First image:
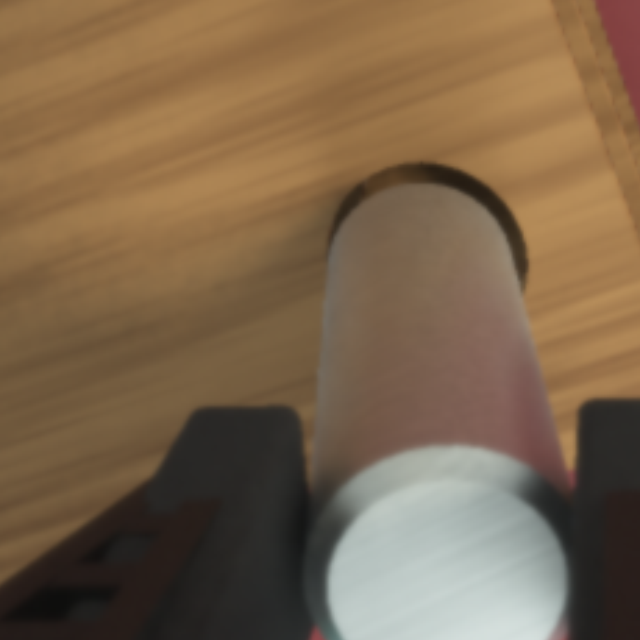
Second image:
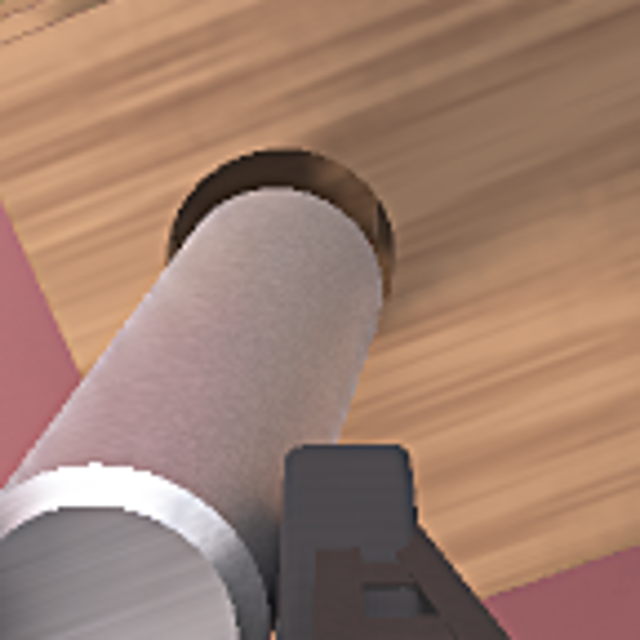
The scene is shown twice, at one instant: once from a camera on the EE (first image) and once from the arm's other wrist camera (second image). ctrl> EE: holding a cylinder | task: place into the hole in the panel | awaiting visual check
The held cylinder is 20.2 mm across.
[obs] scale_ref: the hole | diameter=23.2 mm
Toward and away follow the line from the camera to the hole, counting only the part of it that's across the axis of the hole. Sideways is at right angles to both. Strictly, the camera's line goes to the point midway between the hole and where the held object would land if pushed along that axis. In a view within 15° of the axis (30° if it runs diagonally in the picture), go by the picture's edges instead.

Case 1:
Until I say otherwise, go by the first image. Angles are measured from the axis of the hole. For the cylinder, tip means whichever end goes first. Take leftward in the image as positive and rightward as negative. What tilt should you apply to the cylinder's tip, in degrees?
-10°
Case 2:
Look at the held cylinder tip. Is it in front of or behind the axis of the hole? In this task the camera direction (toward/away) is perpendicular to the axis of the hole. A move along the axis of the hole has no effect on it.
In front
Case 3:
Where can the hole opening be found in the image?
[426, 262]
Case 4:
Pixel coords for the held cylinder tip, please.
[420, 267]
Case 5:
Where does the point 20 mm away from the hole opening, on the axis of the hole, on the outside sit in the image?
[393, 323]
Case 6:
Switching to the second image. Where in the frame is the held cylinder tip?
[282, 284]
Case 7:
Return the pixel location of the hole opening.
[281, 262]
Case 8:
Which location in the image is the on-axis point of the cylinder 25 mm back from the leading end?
[236, 372]
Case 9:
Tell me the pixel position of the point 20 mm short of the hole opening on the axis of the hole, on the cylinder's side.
[290, 327]
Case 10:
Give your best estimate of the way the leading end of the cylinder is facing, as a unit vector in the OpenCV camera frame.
[0.15, -0.39, 0.91]
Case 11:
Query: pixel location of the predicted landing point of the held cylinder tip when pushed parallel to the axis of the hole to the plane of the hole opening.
[280, 270]
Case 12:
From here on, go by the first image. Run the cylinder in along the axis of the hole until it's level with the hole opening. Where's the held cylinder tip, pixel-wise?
[427, 254]
